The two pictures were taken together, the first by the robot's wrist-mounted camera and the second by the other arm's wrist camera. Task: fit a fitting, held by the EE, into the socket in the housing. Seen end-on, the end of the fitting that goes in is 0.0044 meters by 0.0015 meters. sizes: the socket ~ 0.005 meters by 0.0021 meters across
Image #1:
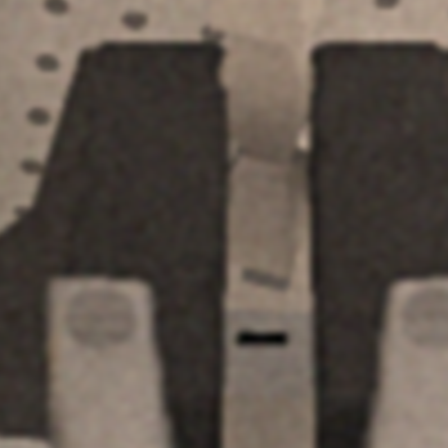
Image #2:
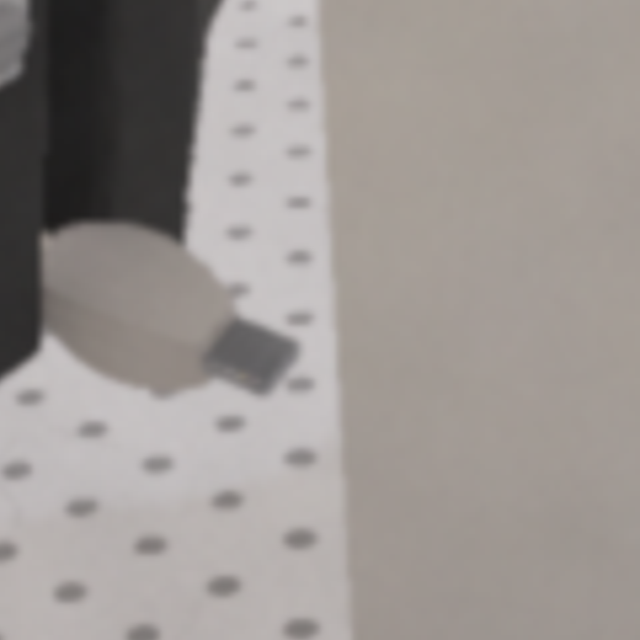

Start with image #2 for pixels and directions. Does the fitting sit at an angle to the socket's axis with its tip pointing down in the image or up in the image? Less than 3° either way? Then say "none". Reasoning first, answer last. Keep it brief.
Tip at [283, 370]
10 mm back along its center line: [156, 316]
If it were straight, that would be at [160, 331]
The difference has a component of 12.9 px up in the image
At about 15.2 px/mm, that's 12.9 / 15.2 = 0.8 mm
Its back end leans asin(0.8 / 10) = 5° that way, so its tip points down in the image
Final answer: down
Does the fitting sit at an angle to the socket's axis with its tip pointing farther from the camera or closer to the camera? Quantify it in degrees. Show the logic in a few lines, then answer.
Tip at [283, 370]
10 mm back along its center line: [156, 316]
If it were straight, that would be at [160, 331]
The difference has a component of 9.7 px closer to the camera
At about 8.67 px/mm, that's 9.7 / 8.67 = 1.1 mm
Its back end leans asin(1.1 / 10) = 6° that way, so its tip points farther from the camera
Final answer: 6° farther
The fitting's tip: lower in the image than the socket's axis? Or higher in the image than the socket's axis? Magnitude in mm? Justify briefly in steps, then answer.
Tip at [283, 370], socket at [427, 436]
Gap along the axis ≈ 10.9 mm
Pushed straight in, it lands at [427, 415]
Its miss has a component of 20.1 px up in the image
Scale that way ≈ 16.27 px/mm
Offset = 20.1 / 16.27 = 1.2 mm
Final answer: 1.2 mm higher
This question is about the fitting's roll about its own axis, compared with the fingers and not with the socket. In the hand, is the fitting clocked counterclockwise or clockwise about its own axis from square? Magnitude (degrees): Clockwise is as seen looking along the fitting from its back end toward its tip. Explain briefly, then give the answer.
Across its tip, its midline runs from [264, 393] to [302, 347]
Square in the fingers, that would run from [264, 385] to [302, 355]
So it's rolled about 18° clockwise
Final answer: 18° clockwise
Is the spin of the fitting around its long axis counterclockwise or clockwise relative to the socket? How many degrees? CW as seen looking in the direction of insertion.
17° clockwise
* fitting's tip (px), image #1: [266, 281]
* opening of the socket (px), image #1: [262, 339]
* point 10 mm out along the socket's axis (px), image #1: [266, 274]
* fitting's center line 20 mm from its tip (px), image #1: [266, 150]
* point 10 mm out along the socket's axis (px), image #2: [295, 394]
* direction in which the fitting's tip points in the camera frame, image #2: [0.83, 0.34, -0.45]
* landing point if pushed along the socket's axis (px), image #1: [262, 351]
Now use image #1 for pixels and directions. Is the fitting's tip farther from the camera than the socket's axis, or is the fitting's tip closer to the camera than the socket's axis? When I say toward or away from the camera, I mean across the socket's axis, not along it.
closer
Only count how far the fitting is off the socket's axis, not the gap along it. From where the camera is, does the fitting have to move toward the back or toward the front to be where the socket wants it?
back
